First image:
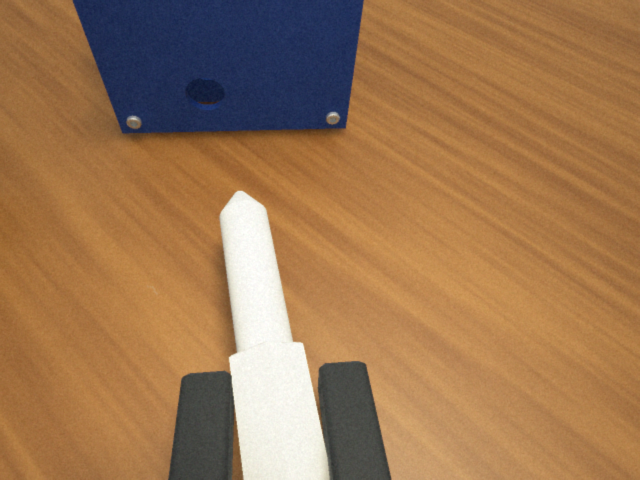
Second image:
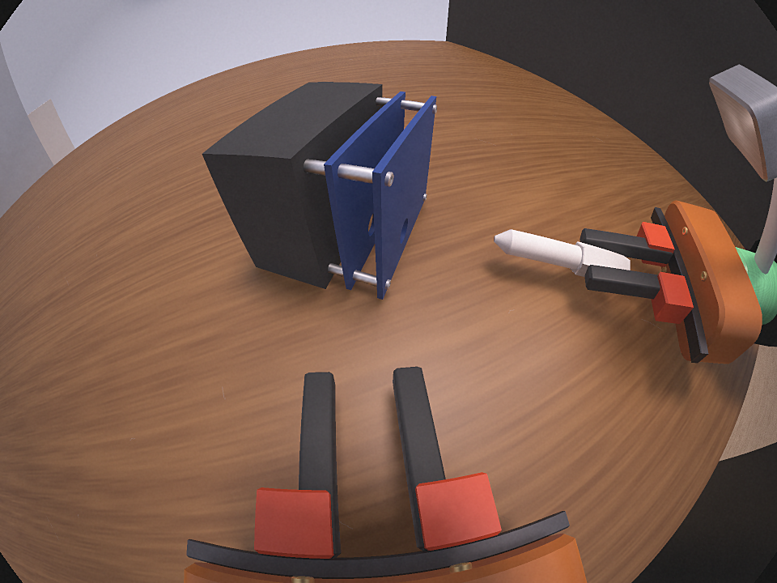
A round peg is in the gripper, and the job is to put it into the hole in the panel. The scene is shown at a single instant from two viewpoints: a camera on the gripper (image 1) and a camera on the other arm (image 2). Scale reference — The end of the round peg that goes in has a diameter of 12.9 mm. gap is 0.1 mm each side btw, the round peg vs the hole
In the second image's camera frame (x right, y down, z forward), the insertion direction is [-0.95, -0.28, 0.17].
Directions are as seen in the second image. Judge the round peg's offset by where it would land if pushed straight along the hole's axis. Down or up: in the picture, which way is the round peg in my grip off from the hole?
up
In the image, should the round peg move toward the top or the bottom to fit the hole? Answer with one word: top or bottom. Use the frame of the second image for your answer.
bottom
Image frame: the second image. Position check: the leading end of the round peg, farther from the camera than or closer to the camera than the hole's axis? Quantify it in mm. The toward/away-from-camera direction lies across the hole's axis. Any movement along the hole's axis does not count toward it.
8 mm farther
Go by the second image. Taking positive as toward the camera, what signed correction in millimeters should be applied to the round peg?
+8 mm
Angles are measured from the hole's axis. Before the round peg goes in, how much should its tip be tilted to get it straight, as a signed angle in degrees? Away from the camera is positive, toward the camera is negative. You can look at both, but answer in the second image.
+5°
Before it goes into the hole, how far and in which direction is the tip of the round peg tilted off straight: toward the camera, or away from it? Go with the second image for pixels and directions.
5° toward the camera
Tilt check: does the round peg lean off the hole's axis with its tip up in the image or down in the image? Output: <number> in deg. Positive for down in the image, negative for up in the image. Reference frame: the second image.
5
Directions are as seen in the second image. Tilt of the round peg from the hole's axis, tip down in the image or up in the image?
down
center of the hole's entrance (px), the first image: (205, 94)
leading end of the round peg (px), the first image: (239, 194)
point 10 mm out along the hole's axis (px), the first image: (204, 114)
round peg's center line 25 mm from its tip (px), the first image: (252, 269)
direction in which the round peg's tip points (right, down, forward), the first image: [-0.22, -0.81, 0.55]
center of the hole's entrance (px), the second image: (404, 230)
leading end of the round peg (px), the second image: (494, 238)
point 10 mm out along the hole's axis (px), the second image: (423, 236)
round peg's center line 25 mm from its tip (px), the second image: (538, 248)
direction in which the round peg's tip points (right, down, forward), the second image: [-0.98, -0.18, 0.11]
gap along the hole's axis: 44 mm
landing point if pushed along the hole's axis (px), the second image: (410, 215)
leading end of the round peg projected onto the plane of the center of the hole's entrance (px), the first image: (239, 92)
